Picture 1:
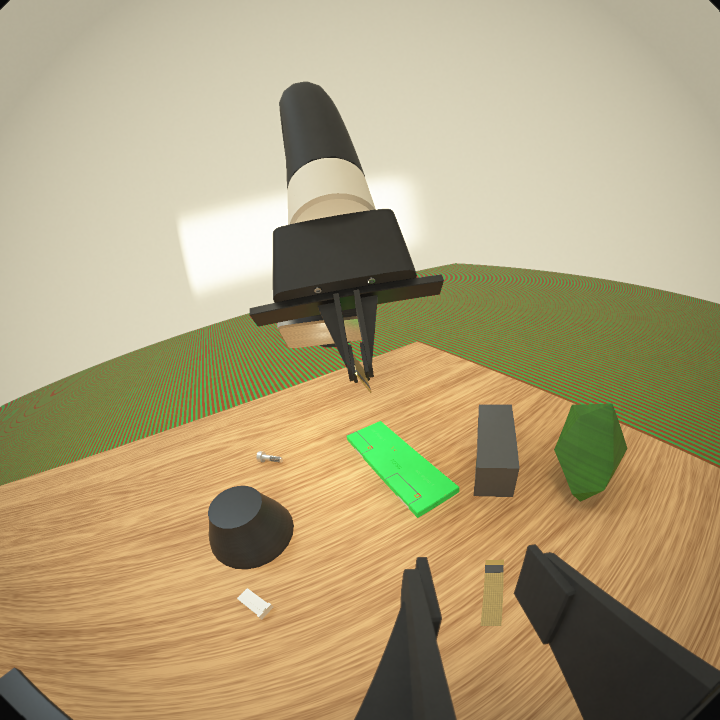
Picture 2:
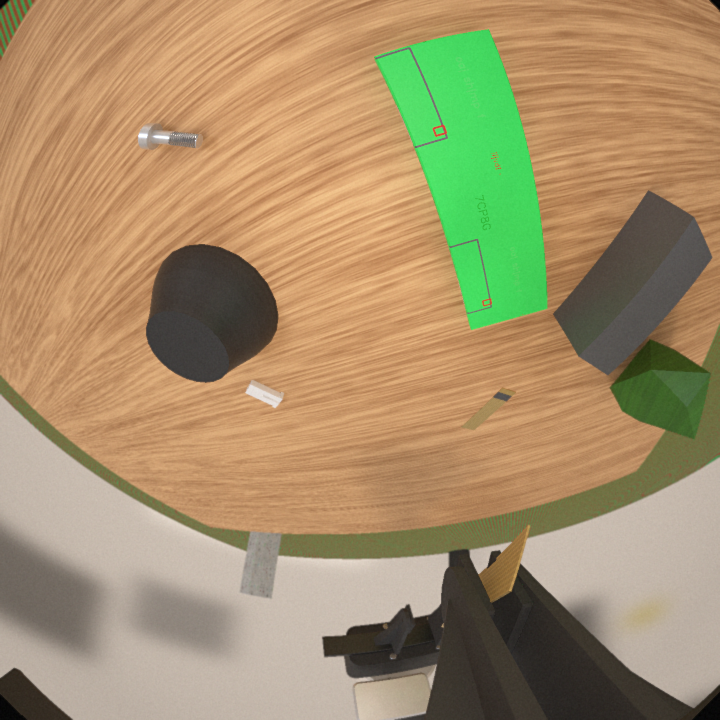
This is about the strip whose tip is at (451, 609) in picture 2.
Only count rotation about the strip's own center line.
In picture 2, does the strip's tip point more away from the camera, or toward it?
Away
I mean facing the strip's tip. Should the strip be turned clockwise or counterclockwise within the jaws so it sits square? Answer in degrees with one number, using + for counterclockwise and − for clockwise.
-28
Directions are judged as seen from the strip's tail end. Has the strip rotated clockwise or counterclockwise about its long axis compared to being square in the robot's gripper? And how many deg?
Clockwise, 28°
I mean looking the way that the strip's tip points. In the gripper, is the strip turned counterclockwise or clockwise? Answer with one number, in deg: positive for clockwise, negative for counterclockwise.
28
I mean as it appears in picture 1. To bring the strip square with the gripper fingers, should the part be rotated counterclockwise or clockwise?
Clockwise
